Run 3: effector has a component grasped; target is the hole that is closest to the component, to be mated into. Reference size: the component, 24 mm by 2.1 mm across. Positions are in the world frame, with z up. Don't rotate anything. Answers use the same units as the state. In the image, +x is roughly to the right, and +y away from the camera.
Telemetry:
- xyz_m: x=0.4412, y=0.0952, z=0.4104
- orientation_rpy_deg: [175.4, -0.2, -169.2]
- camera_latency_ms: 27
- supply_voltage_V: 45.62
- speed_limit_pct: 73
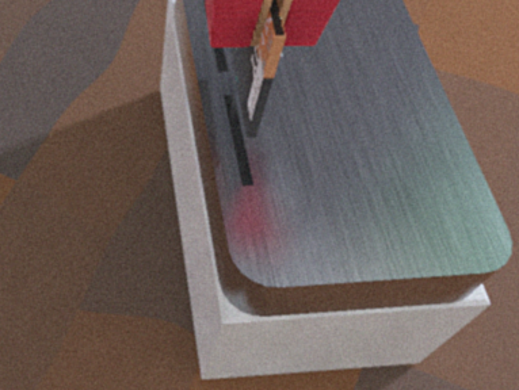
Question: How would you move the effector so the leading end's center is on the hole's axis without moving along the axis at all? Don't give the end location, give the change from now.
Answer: x=0.0000, y=-0.0088, z=0.0000

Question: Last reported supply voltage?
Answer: 45.62 V
